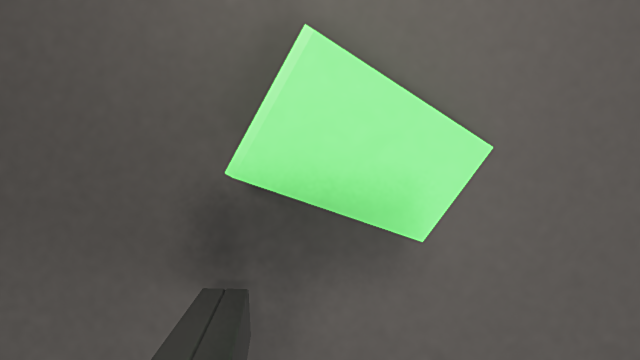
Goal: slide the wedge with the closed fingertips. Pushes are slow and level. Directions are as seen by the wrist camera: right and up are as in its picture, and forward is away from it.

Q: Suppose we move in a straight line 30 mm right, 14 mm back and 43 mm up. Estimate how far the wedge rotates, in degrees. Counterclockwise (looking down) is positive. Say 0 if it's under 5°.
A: 0

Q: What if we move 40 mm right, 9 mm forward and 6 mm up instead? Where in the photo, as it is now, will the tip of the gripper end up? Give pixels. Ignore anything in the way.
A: (362, 279)
